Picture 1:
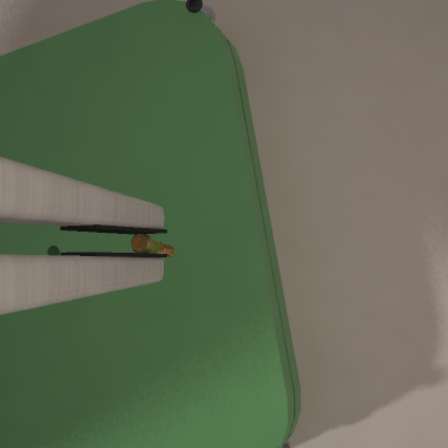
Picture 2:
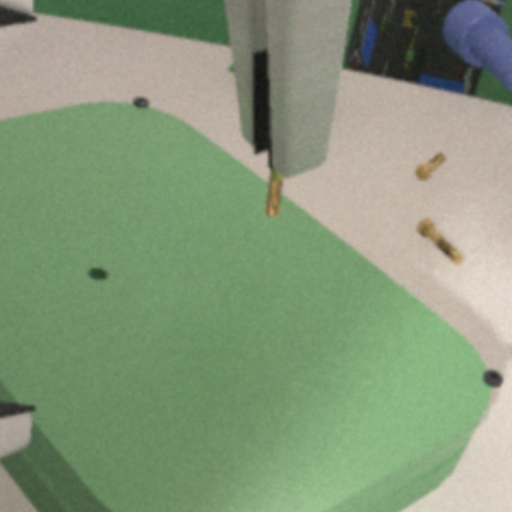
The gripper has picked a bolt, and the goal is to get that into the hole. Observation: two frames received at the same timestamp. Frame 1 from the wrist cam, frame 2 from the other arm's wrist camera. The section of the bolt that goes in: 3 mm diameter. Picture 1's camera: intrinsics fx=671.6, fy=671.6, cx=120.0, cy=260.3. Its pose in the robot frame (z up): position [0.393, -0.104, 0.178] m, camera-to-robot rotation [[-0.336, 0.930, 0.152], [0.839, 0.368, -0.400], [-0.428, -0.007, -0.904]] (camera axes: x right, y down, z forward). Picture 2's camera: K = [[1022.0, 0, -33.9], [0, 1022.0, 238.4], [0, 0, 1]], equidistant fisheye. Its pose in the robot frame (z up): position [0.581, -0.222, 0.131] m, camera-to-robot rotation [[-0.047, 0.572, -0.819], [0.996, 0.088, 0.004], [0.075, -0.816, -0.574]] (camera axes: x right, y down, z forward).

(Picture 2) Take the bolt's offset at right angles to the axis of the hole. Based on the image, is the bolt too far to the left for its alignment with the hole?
No
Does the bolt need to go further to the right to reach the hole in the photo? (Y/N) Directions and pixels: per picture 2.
N
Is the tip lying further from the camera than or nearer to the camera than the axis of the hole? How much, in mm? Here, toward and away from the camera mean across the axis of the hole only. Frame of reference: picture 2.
Further, 23 mm
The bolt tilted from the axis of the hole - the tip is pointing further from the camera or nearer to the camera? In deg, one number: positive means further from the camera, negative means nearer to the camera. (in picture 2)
-2
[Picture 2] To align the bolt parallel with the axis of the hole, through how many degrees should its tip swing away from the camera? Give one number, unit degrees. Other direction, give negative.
2
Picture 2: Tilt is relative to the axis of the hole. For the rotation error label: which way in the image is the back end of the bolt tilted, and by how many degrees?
Left, 7°
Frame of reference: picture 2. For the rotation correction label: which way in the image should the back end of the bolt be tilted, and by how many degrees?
Right, 7°
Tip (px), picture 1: (169,251)
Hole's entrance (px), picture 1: (53,252)
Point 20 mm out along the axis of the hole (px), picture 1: (12,251)
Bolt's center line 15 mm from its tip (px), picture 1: (141,243)
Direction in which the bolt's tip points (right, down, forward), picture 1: [0.49, 0.11, 0.86]
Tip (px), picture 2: (271,213)
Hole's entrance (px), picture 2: (97,274)
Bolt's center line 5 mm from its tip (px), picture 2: (274,191)
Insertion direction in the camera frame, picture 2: [-0.07, 0.82, 0.57]
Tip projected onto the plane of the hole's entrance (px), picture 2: (262,248)
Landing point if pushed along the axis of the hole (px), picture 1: (181,252)
